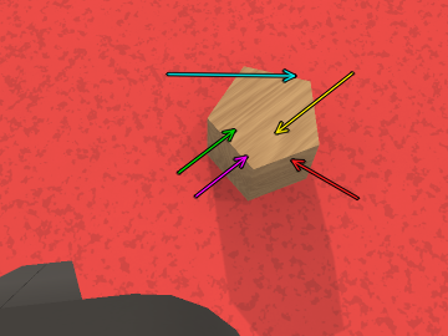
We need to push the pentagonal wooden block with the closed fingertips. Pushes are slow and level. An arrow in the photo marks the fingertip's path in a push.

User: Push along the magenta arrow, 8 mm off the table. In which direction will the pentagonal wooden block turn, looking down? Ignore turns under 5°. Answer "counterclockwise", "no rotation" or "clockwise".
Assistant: no rotation
